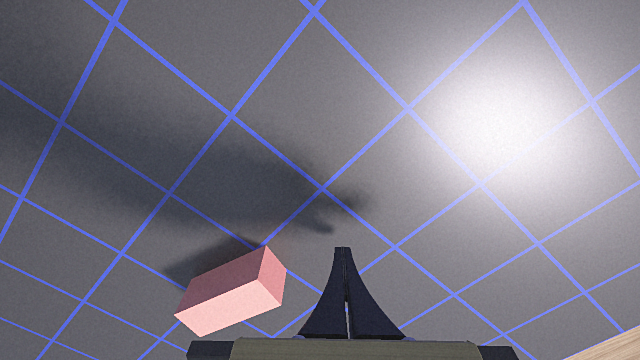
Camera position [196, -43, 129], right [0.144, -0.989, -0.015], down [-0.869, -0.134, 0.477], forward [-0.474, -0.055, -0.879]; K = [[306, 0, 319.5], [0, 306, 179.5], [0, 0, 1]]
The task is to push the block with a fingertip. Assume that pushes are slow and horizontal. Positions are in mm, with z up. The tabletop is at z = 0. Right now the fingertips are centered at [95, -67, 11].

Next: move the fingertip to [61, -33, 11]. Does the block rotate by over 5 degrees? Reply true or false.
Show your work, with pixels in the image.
The push goes from [342, 250] to [268, 290].
In the image, it goes mostly left.
The center of mass is at [233, 291].
The push's line passes below the center of mass.
Pushing left, below the center of mass, turns it clockwise.
Answer: true
